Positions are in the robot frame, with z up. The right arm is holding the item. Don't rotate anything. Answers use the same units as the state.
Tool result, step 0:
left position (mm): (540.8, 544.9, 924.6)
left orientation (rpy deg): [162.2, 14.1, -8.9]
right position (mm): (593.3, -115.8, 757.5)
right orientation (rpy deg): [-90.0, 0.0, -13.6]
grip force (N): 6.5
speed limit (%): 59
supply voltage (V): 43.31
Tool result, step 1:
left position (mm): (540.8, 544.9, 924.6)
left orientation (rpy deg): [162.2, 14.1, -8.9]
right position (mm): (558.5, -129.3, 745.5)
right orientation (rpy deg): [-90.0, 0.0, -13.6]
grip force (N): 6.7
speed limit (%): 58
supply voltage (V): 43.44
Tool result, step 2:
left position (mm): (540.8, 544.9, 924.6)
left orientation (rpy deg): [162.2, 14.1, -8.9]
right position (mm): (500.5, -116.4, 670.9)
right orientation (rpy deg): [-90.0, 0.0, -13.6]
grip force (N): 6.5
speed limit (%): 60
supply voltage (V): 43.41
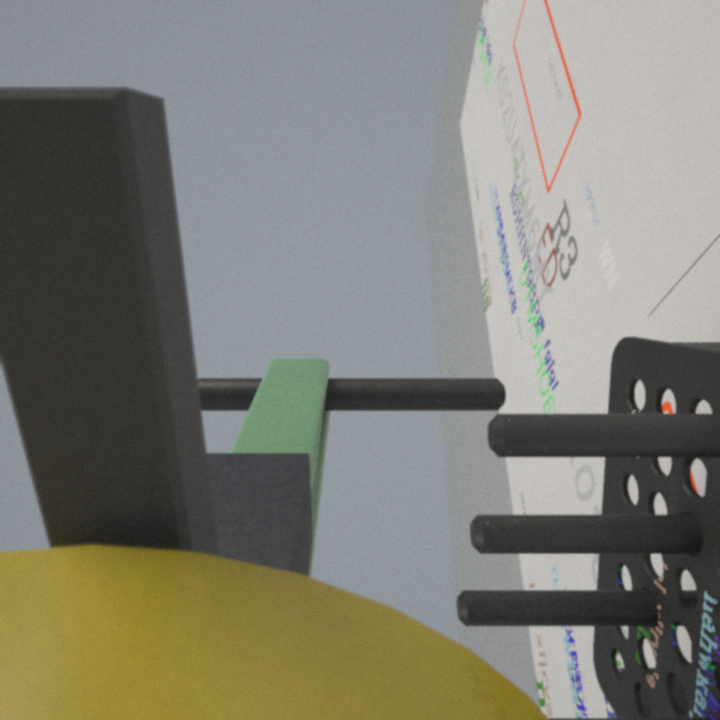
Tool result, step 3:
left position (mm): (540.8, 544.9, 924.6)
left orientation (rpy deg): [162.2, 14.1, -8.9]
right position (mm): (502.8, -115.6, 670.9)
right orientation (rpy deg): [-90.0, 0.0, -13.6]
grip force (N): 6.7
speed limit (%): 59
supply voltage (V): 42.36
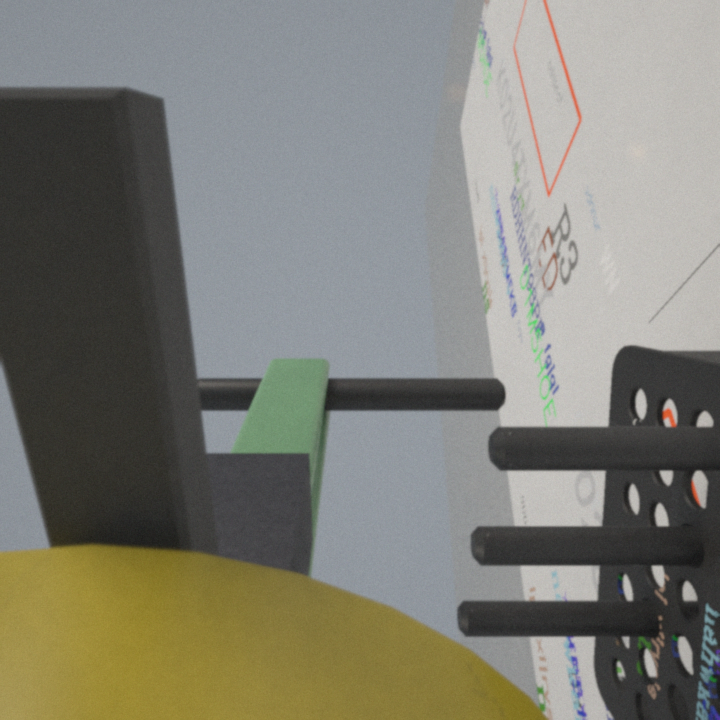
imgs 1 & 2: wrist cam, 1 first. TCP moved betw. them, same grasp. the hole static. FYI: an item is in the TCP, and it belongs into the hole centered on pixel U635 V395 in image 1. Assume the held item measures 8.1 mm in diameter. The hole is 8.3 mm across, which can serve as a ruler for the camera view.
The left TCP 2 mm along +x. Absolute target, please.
(542.8, 544.9, 924.6)
